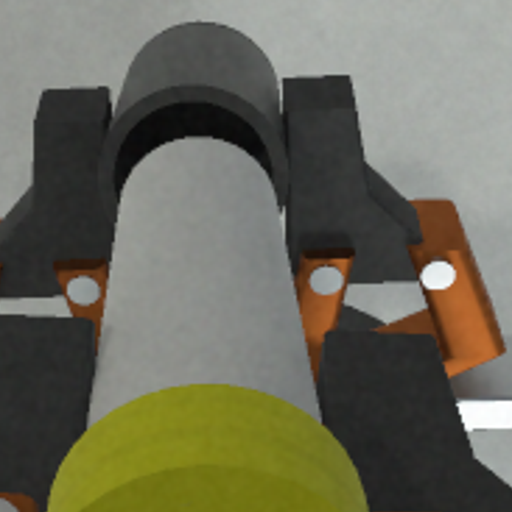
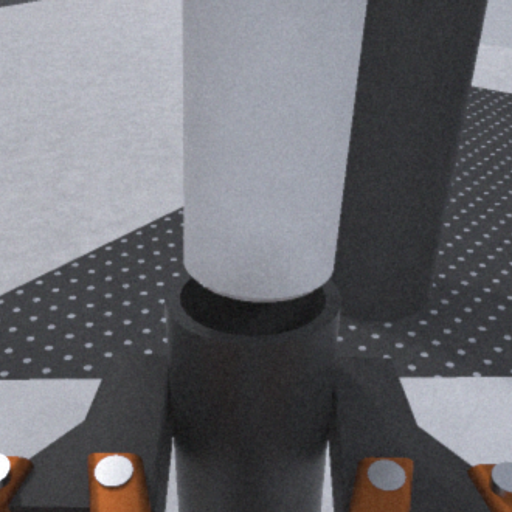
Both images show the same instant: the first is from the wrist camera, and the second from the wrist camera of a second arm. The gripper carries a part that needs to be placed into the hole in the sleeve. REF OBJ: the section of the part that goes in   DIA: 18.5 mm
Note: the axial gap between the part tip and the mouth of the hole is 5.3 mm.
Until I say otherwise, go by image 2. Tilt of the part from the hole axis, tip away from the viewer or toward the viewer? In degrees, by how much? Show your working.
If it were straight, the part would be seen about 62° from end-on
It's seen about 62° from end-on
Its back end leans 62 - 62 = 0°
So: 0°

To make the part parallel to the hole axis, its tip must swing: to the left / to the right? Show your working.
Tip at [258, 268]
20 mm back along its center line: [267, 103]
If it were straight, that would be at [261, 103]
The difference has a component of 6.6 px to the right
At about 9.2 px/mm, that's 6.6 / 9.2 = 0.7 mm
Its back end leans asin(0.7 / 20) = 2° that way, so its tip points to the left
So: right

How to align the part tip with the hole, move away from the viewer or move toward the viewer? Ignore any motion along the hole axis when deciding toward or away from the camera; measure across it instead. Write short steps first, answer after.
Image 2: tip at [258, 268], hole at [252, 295]
Image 1: tip at [198, 211], hole at [193, 179]
Let g be the gap along the axis, d the offset away from image 2's camera, and s the offset to the right in image 2
s ≈ 0.6 mm
In image 2 it looks 3.4 mm out along the axis: 0.87 g + 0.5 d = 3.4
In image 1 it looks 3.7 mm out along the axis: 0.3 g - 0.94 d - 0.14 s = 3.7
Solving: g = 5.3 mm, d = -2.3 mm
So: away

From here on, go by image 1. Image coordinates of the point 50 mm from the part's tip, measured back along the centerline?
[203, 397]

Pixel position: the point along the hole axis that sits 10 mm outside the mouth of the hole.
[190, 205]

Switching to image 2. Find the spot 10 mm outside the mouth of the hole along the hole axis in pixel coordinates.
[253, 225]

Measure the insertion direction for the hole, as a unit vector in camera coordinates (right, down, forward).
[-0.01, 0.81, 0.59]

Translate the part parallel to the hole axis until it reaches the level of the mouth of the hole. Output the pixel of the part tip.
[257, 305]

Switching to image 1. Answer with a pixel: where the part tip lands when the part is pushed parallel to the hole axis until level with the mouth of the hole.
[199, 197]

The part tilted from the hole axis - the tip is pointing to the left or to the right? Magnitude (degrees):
left, 2°

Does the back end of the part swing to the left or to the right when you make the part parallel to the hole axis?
left

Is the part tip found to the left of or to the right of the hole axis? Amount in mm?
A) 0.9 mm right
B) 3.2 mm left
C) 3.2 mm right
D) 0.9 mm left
A

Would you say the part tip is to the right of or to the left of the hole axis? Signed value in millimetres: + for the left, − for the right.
-0.9
